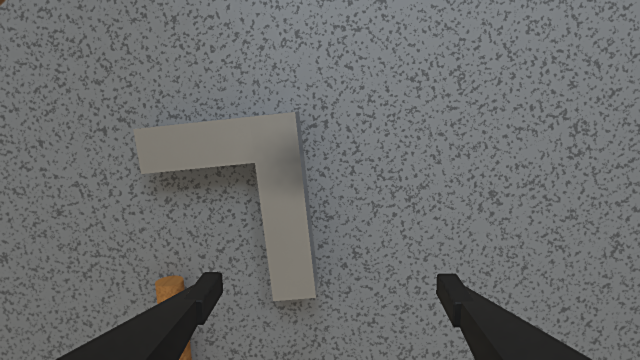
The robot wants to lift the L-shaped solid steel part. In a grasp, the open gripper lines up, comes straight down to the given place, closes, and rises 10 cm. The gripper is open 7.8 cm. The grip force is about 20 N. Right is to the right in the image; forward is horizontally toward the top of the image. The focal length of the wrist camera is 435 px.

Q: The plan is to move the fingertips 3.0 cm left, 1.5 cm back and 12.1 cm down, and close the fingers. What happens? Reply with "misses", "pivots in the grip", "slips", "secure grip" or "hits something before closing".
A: pivots in the grip

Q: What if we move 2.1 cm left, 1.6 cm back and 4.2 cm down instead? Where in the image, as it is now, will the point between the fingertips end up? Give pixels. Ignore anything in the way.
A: (286, 277)

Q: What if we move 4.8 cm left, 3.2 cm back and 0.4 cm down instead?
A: (205, 355)
